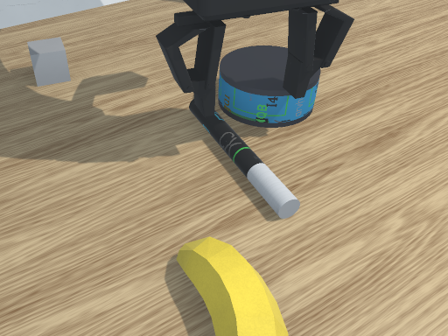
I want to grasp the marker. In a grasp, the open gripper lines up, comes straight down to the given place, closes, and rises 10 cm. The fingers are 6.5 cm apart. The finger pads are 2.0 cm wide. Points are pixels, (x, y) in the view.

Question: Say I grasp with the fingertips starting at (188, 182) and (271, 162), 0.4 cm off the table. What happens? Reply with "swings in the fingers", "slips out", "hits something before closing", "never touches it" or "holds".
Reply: holds
